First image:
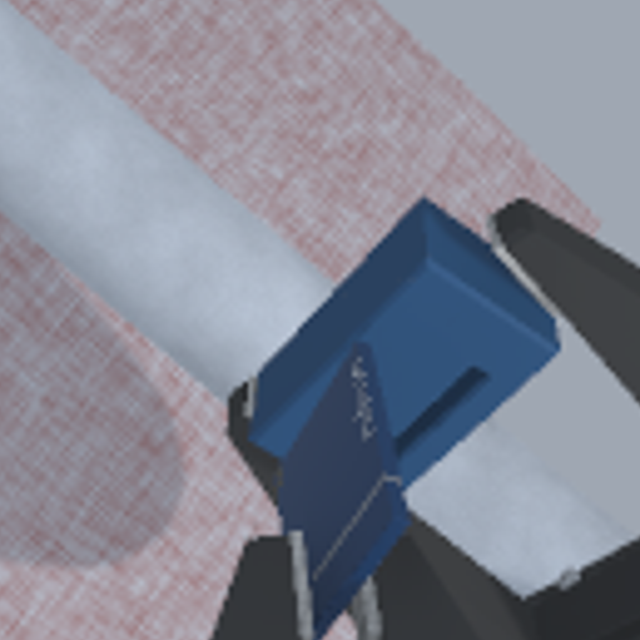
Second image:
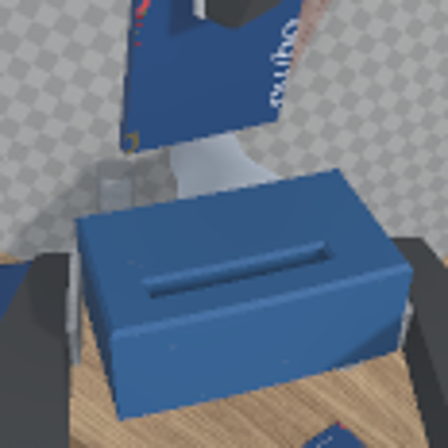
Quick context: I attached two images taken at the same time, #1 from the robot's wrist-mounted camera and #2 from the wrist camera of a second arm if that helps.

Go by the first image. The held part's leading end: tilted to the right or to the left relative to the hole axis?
left
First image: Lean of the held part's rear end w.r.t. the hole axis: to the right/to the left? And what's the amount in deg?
right, 8°
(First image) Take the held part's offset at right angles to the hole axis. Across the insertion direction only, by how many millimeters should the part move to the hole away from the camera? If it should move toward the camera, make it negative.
+11.1 mm
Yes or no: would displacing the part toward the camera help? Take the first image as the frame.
No
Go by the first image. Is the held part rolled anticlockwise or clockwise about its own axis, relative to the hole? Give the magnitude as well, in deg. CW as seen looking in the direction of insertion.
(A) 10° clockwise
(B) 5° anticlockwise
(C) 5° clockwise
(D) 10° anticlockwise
D
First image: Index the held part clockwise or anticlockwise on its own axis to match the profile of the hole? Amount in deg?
clockwise, 10°
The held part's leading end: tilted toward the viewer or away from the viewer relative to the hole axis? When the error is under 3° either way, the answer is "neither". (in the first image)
neither
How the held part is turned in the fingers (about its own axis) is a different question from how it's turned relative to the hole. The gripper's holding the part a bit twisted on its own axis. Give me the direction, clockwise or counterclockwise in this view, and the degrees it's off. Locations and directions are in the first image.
Clockwise, 25°
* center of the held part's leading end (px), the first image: (321, 410)
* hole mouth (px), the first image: (422, 426)
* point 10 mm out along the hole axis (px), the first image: (424, 473)
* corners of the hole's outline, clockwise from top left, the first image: (362, 470), (472, 369), (486, 378), (375, 478)
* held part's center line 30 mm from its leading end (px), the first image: (346, 580)
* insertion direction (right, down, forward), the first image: [0.10, -0.54, 0.84]
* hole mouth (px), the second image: (239, 269)
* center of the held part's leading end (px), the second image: (201, 134)
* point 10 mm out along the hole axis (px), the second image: (241, 210)
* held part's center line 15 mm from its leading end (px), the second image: (214, 44)
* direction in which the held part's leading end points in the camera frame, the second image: [-0.10, 0.85, 0.51]
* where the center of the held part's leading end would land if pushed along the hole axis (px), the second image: (201, 191)
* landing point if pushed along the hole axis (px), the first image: (324, 364)
